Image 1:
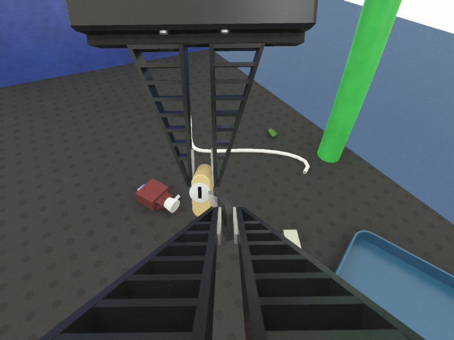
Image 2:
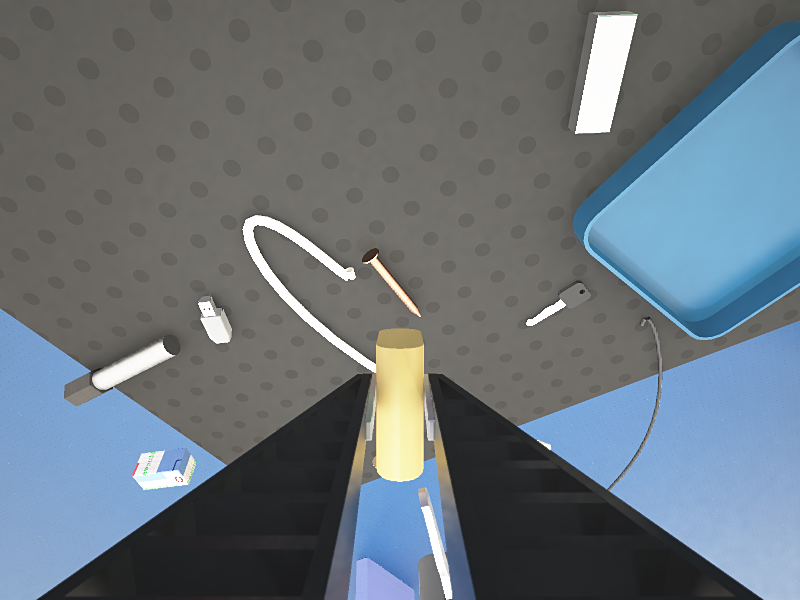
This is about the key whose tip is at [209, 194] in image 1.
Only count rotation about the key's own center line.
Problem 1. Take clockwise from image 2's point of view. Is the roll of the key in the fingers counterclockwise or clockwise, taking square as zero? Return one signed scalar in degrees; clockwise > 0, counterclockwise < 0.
3
